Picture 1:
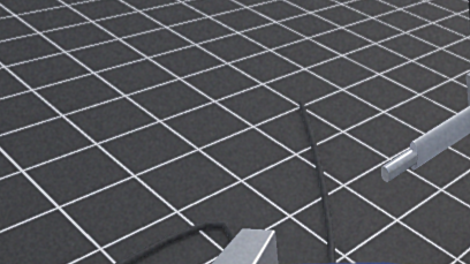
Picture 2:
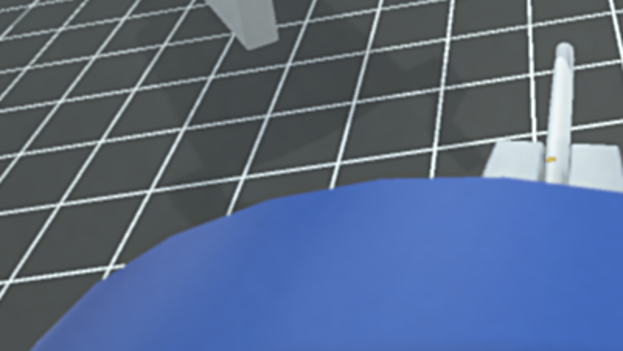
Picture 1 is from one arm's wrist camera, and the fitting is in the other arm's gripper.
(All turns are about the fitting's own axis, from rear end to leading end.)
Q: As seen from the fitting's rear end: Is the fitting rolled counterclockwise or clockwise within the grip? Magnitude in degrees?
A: Counterclockwise, 8°
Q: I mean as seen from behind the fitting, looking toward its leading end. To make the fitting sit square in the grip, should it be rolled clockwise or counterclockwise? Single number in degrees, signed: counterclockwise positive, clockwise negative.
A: -8
